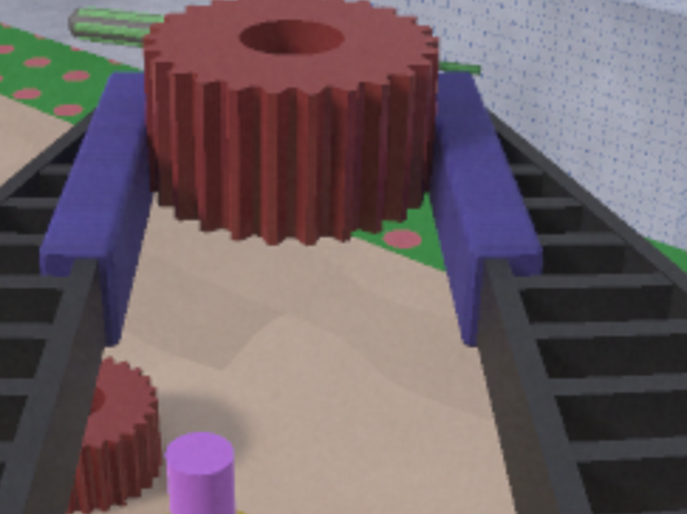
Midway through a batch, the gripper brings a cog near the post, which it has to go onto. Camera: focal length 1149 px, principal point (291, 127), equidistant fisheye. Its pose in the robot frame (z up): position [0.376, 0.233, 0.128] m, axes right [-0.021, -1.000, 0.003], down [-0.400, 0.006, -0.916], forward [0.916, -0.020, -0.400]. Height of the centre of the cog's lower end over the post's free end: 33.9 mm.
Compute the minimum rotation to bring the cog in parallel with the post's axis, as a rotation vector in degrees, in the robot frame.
[0, 1, 0]

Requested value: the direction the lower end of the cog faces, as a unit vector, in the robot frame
[0.01, 0.01, -1.00]

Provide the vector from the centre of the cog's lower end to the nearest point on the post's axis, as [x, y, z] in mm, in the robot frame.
[0.2, 9.8, 0.0]
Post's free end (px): (199, 453)
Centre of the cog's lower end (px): (289, 175)
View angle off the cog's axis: 63°
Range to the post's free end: 12.7 cm
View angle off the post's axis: 50°
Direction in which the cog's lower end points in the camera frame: [-0.01, 0.91, 0.41]
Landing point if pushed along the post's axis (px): (289, 453)
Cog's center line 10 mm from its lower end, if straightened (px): (290, 76)
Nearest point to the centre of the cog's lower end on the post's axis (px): (186, 175)
